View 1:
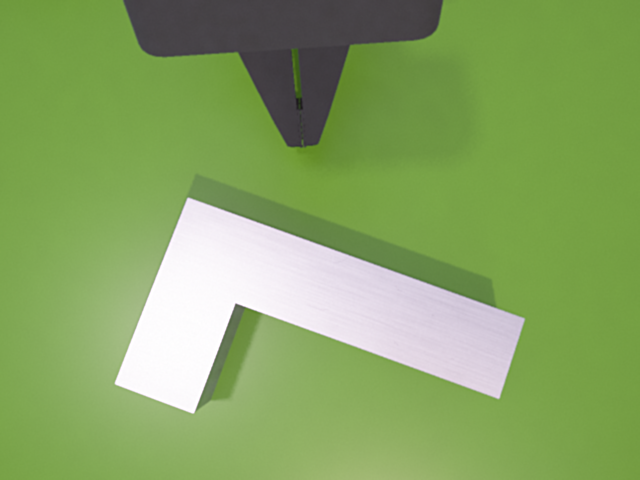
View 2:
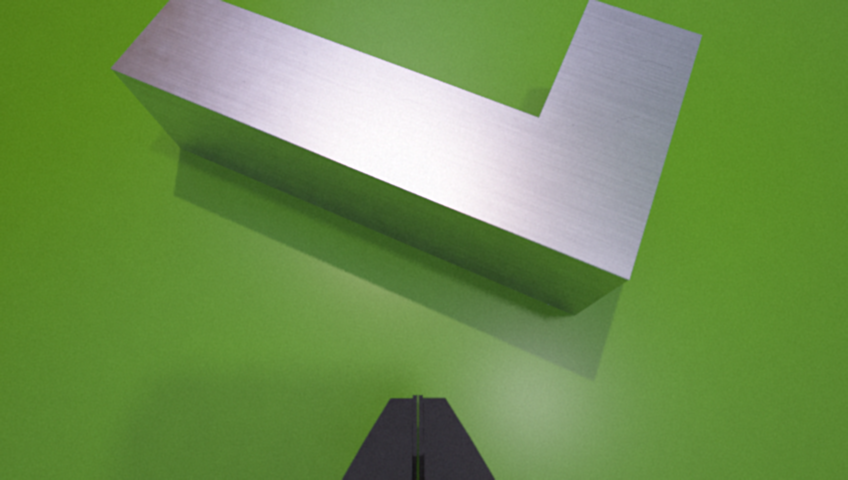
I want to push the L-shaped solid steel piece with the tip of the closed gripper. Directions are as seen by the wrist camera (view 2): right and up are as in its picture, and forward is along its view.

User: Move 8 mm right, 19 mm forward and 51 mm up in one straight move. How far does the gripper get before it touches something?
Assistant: About 35 mm

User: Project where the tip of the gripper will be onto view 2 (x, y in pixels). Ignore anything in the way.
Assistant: (448, 190)

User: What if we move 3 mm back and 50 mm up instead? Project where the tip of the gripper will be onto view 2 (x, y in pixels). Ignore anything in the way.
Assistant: (417, 183)

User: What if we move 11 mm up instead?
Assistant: (417, 363)

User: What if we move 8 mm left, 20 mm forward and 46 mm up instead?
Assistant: (389, 210)
